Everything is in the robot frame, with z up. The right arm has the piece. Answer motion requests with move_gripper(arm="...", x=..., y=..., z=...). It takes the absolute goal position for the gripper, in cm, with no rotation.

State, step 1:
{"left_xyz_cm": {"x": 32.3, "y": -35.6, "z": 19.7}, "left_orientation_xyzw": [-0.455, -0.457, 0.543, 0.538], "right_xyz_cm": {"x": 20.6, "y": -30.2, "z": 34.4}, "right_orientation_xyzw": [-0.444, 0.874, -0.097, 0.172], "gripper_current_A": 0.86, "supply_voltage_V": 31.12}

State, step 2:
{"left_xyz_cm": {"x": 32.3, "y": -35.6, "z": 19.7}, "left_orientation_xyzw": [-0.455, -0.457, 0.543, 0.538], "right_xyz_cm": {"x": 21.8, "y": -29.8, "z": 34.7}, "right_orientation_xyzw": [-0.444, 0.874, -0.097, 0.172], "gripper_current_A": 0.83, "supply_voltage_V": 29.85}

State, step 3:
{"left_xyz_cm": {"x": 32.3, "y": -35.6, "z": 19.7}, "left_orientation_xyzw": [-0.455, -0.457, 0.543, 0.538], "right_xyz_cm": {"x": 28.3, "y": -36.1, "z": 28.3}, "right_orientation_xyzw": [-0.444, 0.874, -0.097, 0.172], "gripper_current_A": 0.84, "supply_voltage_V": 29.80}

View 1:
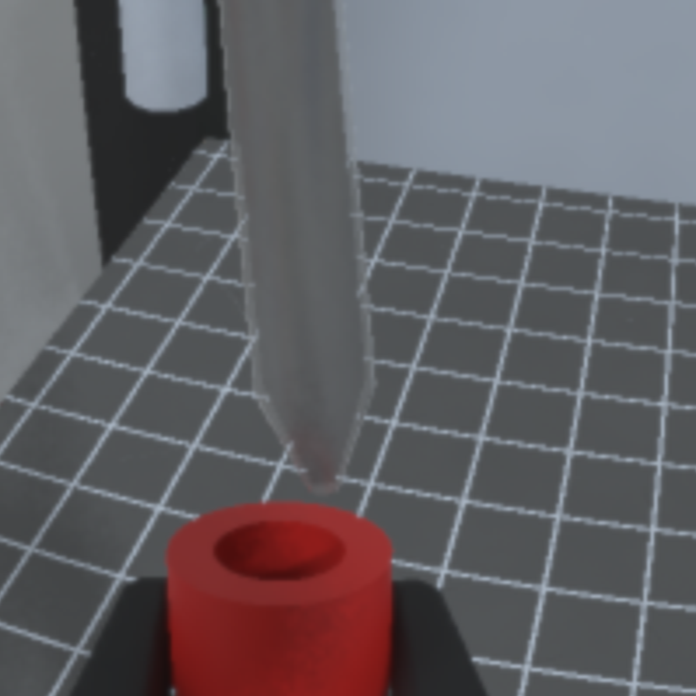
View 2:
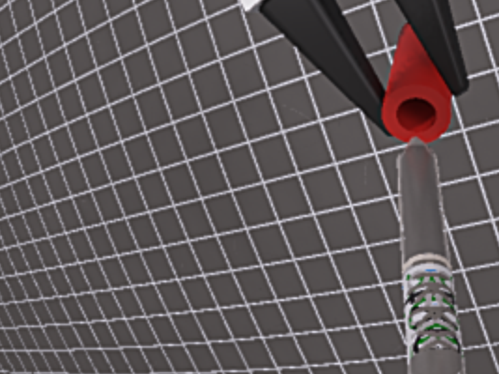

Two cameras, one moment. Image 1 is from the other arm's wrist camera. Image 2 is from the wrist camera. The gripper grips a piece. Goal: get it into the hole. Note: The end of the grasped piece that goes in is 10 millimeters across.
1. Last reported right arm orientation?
[-0.444, 0.874, -0.097, 0.172]

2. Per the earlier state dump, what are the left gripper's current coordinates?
{"x": 32.3, "y": -35.6, "z": 19.7}
